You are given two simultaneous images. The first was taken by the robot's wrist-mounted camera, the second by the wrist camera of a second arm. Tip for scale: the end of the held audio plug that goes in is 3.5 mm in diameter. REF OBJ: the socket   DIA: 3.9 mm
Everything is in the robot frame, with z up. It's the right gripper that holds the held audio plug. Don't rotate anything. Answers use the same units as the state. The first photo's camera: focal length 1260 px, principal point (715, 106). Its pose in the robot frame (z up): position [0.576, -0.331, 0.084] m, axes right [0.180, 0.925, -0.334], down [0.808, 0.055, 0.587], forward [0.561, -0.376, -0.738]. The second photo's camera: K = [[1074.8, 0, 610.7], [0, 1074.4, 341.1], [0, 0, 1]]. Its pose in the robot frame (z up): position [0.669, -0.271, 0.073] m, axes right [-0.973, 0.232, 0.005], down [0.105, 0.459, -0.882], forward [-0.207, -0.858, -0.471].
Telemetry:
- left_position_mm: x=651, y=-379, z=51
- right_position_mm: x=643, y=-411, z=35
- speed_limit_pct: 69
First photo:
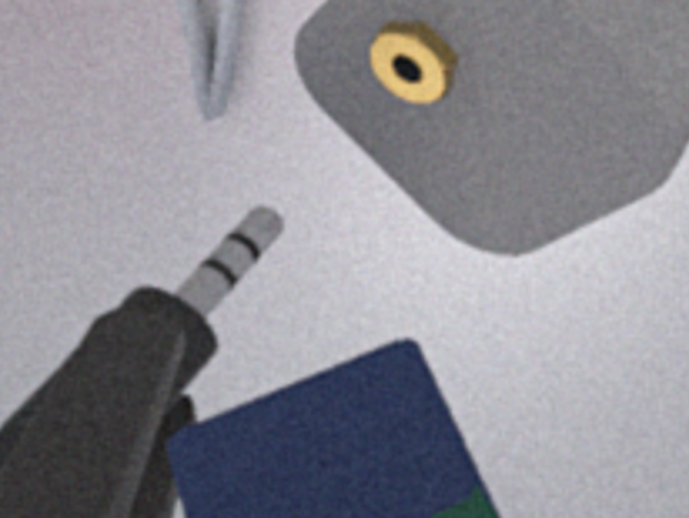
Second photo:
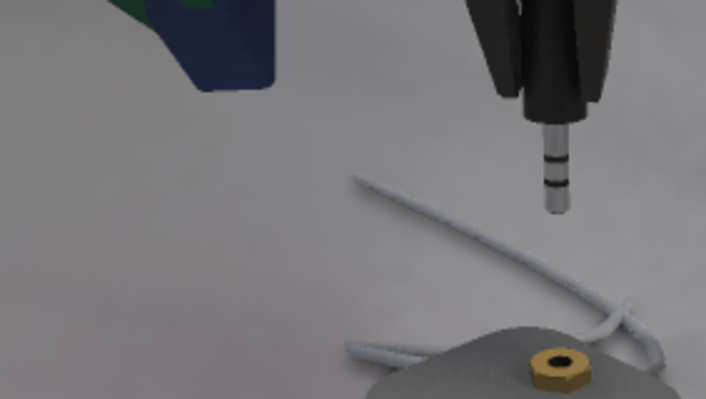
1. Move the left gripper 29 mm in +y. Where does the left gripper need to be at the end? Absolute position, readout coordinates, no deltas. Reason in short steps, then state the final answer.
Now at x=651, y=-379, z=51
Move by x=0, y=29, z=0
x: 651 + 0 = 651
y: -379 + 29 = -350
z: 51 + 0 = 51
So: x=651, y=-350, z=51
